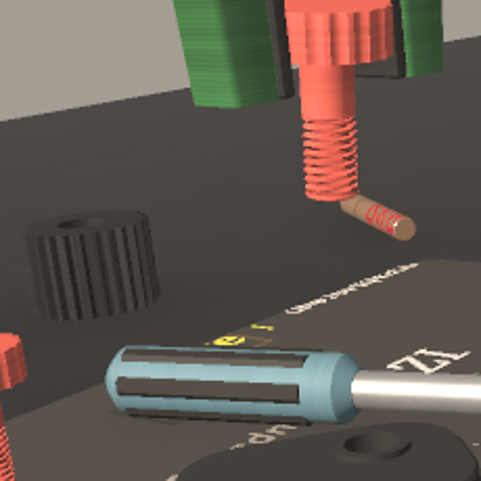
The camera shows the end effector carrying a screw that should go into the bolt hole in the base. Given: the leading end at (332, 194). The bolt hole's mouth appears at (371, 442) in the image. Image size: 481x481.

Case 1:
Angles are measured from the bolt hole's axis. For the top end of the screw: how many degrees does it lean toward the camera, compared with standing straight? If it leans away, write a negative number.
+5°
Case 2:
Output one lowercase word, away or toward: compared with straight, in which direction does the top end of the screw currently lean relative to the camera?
toward
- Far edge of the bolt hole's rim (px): (370, 432)
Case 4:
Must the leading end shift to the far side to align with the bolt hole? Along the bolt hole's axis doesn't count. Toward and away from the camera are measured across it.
No
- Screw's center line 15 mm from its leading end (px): (327, 93)
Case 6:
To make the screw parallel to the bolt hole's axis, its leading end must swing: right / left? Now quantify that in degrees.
4° right
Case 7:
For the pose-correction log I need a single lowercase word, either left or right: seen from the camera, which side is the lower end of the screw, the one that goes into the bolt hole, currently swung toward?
left
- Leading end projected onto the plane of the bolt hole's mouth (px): (359, 439)
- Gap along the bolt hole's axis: 3.88 cm
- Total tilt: 7°
